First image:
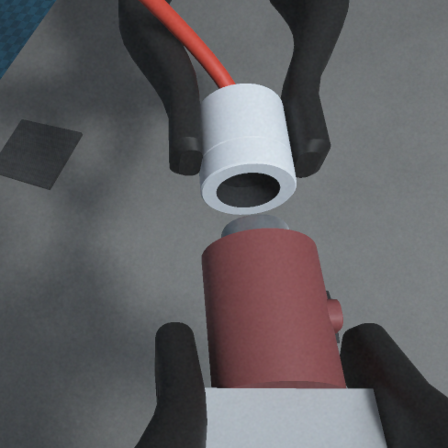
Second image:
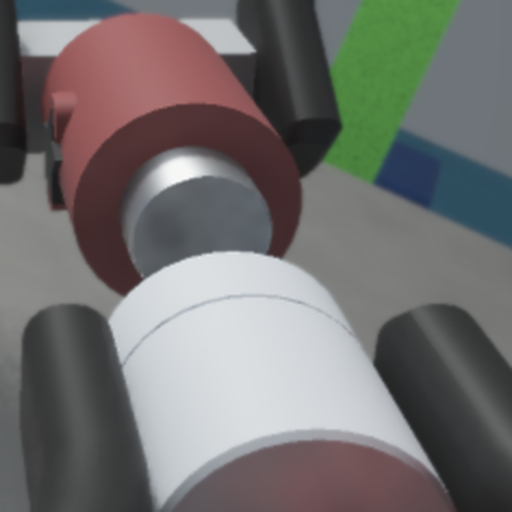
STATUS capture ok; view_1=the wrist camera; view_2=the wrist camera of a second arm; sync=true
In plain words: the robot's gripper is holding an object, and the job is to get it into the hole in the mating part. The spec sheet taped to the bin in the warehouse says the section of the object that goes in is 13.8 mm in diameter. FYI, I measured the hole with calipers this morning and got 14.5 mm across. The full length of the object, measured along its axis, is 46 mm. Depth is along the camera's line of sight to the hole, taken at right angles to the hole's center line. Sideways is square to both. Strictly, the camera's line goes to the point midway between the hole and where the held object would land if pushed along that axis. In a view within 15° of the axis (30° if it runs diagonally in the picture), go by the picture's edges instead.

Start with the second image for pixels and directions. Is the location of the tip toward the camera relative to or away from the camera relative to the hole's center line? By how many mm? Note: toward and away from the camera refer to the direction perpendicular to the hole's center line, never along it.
Toward, 3.9 mm
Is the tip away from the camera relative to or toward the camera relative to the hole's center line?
Toward
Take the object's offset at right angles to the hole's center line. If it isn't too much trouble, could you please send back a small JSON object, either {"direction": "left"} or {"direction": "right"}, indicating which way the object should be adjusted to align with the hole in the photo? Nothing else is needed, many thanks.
{"direction": "left"}
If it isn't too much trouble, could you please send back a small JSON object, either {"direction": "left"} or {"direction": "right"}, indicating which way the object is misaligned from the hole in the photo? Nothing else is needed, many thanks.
{"direction": "right"}
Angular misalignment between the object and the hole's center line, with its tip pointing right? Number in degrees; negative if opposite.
1
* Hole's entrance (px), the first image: [247, 190]
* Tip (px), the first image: [254, 230]
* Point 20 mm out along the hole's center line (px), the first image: [257, 269]
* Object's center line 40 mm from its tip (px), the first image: [283, 436]
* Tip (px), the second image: [201, 238]
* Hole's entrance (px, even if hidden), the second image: [221, 361]
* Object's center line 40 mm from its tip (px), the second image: [125, 84]
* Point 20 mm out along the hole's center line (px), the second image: [175, 246]
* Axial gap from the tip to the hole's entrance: 13.1 mm
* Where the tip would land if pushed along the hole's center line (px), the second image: [235, 314]
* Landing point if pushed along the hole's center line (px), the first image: [248, 179]
